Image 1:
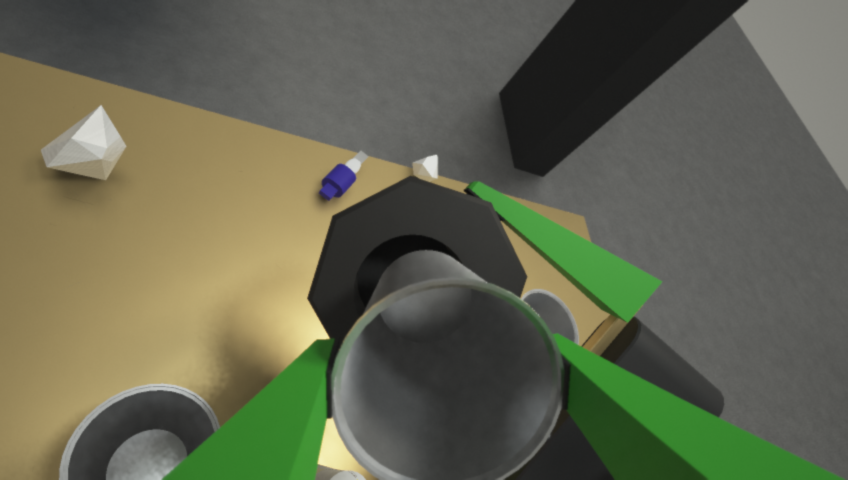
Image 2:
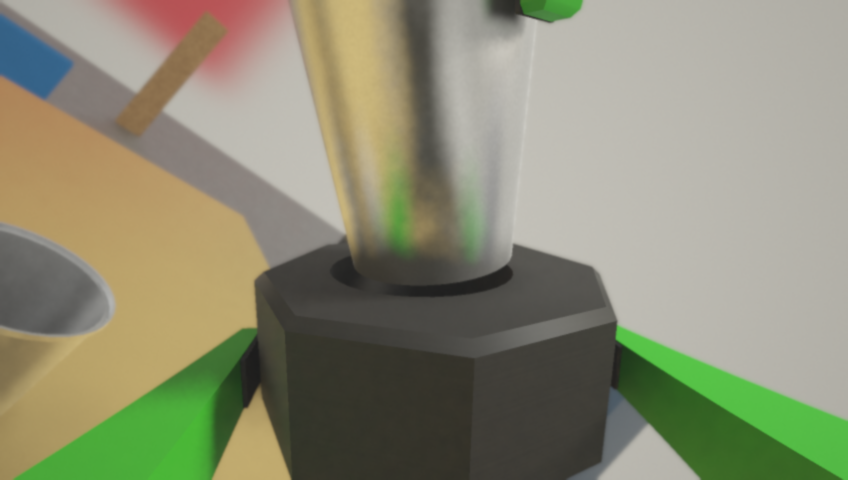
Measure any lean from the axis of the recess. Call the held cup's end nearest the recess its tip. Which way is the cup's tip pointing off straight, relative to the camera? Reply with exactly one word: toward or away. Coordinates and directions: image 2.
away
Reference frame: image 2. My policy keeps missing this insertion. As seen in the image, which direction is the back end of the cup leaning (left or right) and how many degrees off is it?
Left, 5 degrees
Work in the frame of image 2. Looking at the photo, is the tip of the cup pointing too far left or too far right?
It's pointing too far right.
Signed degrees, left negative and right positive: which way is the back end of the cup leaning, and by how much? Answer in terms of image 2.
-5°
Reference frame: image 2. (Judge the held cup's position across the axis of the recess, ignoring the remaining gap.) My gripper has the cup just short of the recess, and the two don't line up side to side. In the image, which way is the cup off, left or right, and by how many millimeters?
Right, 3 mm
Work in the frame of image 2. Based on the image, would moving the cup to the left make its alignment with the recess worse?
No
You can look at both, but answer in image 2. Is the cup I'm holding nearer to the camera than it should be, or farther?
It's nearer than it should be.
